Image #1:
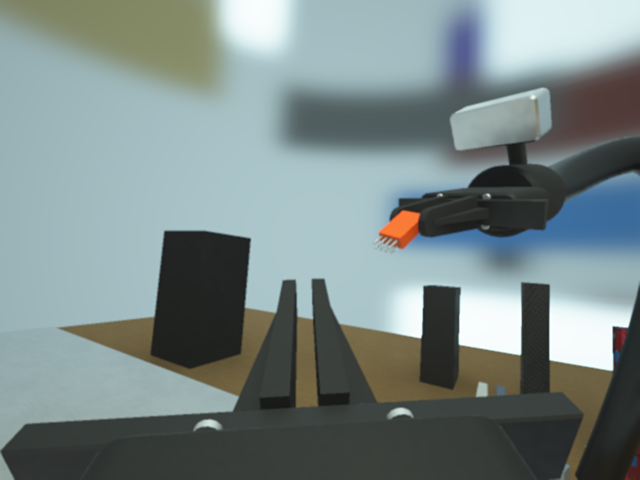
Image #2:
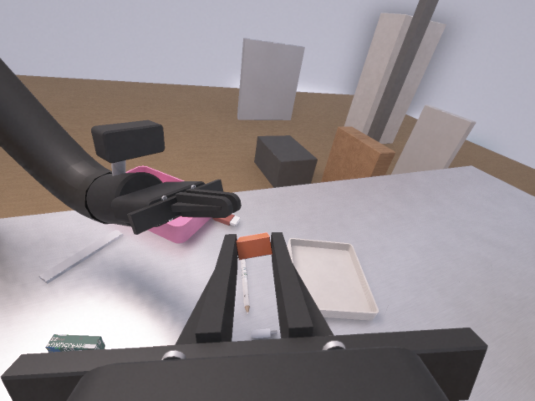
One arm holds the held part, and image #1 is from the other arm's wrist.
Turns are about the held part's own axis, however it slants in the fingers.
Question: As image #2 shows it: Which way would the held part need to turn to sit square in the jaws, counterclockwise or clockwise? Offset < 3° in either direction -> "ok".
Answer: clockwise
